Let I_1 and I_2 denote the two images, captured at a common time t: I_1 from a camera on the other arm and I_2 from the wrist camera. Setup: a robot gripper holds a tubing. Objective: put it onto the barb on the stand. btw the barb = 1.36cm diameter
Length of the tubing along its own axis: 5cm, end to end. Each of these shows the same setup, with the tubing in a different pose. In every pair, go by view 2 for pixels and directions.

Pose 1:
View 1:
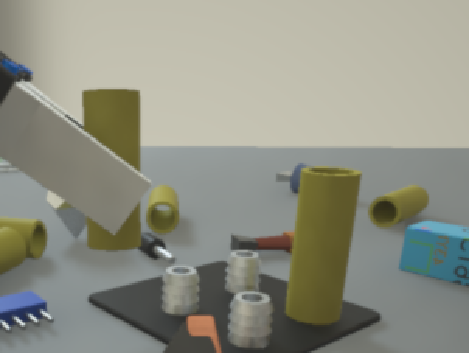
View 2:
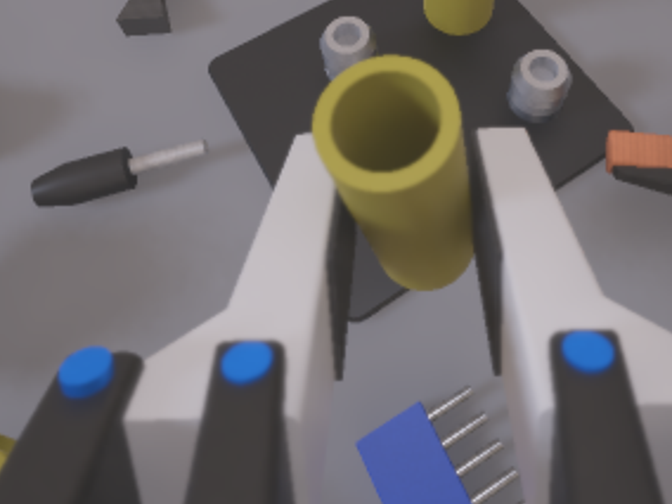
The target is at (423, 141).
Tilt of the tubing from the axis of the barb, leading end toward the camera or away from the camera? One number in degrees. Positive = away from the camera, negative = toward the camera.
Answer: 0.3
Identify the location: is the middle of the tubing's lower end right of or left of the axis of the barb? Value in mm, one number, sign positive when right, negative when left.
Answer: 1
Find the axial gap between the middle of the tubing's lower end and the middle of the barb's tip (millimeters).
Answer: 9 mm

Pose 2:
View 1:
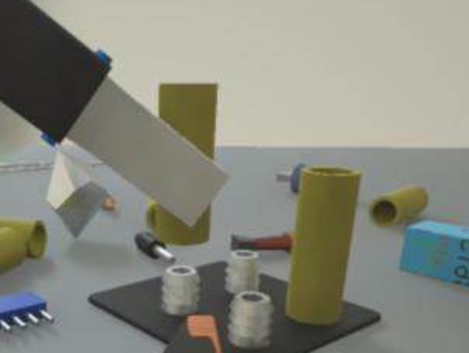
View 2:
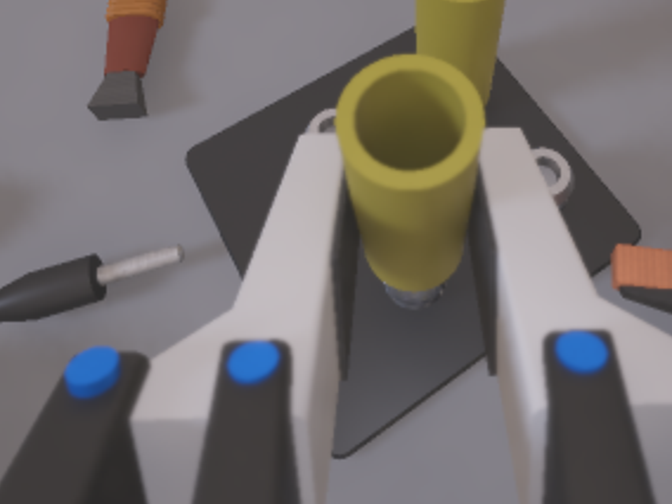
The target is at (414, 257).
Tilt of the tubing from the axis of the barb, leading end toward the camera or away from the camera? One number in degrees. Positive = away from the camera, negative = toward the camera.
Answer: -0.1
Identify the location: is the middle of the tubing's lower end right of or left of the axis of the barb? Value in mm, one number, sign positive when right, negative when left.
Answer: 0
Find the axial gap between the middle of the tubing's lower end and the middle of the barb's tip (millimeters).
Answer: 12 mm

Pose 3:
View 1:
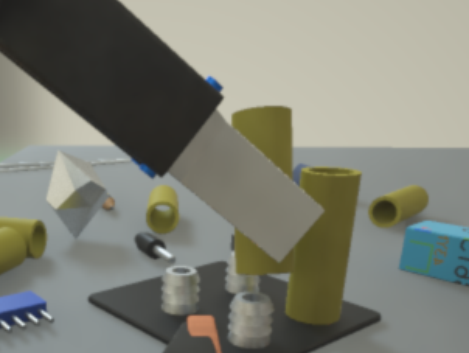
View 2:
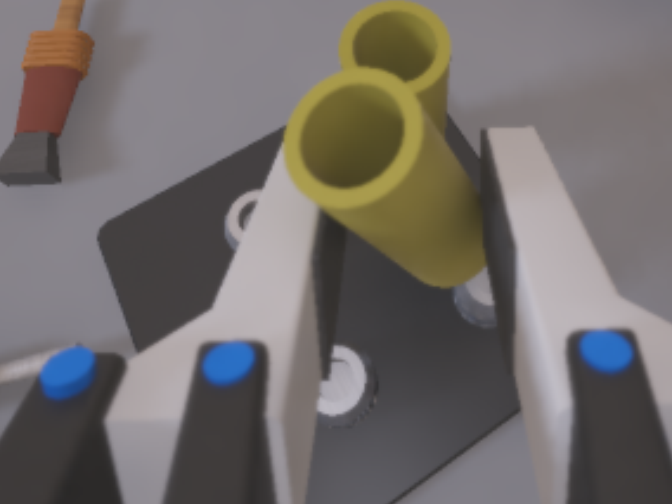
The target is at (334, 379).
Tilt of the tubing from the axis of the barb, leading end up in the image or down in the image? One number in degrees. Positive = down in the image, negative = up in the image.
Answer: -1.1
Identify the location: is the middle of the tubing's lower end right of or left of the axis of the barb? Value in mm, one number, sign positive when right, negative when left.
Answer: 20
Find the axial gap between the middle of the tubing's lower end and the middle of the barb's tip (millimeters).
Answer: 5 mm

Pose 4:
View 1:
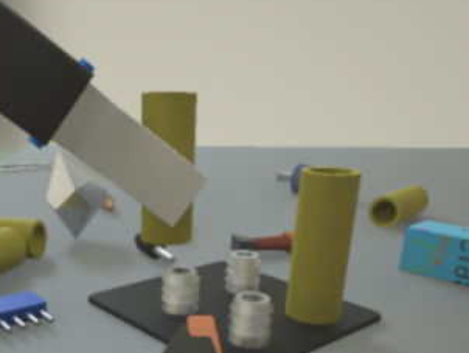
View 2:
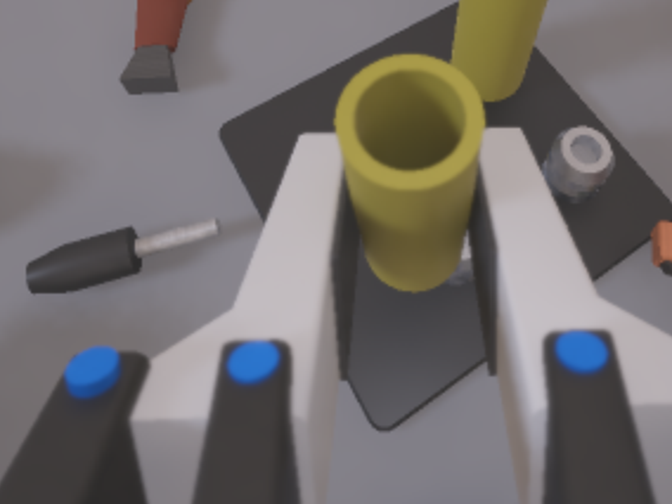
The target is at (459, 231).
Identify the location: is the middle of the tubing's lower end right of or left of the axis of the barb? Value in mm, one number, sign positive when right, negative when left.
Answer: -8
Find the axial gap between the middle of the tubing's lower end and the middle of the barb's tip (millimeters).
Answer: 9 mm

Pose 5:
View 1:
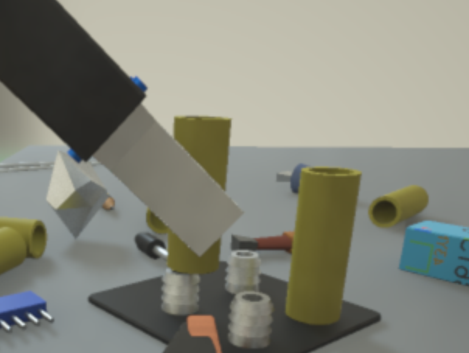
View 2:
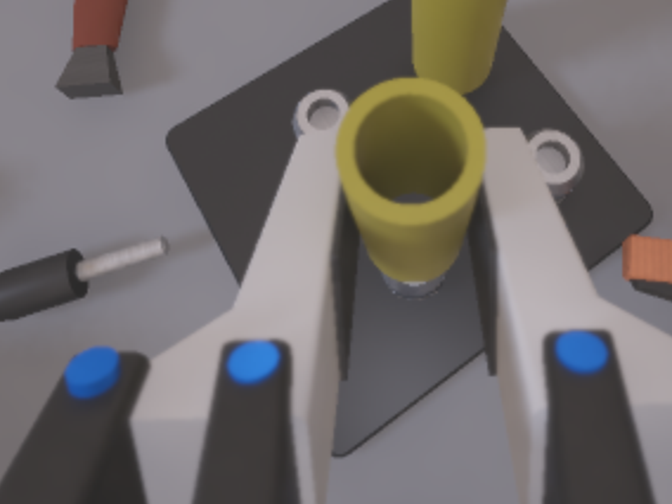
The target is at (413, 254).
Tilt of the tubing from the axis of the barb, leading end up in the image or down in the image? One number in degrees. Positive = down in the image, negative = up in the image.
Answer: 1.3
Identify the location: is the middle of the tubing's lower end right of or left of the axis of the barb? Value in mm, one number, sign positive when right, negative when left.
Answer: 0
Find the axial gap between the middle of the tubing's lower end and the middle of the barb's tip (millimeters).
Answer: 2 mm

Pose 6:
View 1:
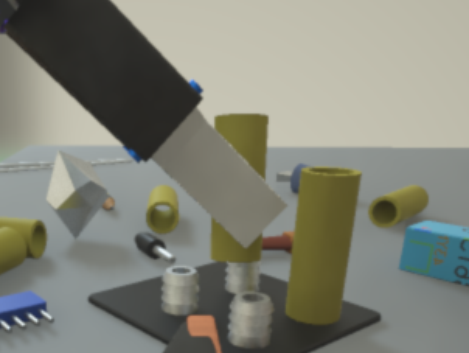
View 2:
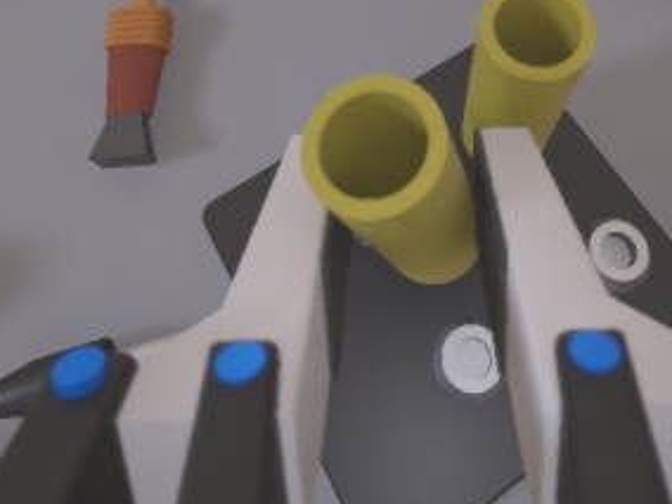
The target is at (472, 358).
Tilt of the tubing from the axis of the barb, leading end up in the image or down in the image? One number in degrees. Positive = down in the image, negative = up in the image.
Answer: 0.9
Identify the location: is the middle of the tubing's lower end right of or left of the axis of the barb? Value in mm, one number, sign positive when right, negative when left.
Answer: -6
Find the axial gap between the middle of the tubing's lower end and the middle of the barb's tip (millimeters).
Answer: 2 mm
